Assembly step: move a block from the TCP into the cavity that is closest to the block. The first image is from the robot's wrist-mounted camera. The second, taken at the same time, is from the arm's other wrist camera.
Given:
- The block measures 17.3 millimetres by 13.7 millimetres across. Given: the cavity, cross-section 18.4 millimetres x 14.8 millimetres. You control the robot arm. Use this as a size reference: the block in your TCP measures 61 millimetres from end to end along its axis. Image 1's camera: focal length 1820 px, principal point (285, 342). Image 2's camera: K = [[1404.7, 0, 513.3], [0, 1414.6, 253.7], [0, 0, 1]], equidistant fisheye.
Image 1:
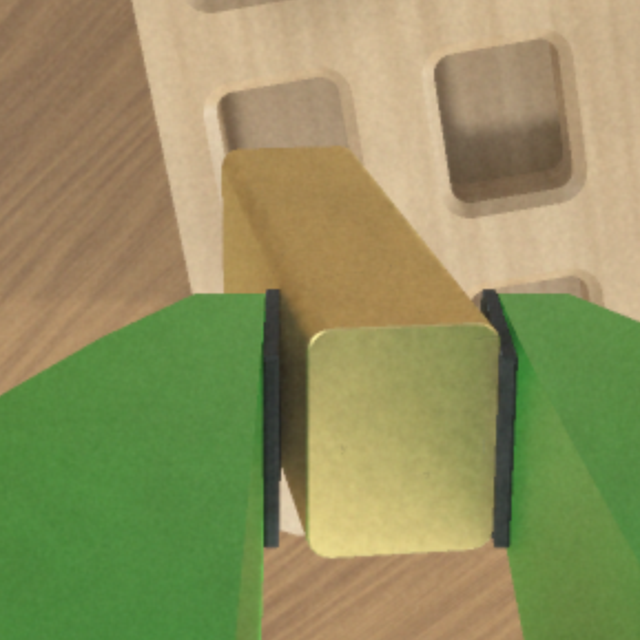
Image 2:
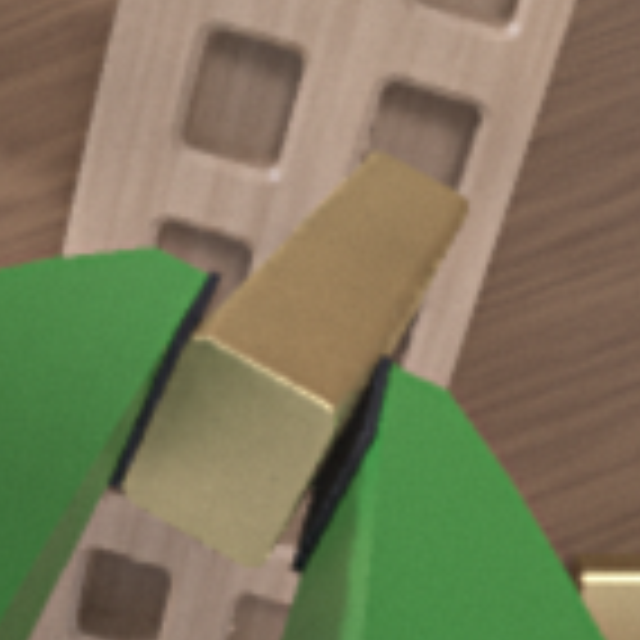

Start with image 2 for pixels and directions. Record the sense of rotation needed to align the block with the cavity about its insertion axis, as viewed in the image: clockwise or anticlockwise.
anticlockwise
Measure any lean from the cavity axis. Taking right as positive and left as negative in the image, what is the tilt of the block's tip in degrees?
8°
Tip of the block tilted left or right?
Right
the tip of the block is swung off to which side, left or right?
right
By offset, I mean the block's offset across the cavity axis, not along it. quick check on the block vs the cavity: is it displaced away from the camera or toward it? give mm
away from the camera, 0.8 mm
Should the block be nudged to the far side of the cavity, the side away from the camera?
No
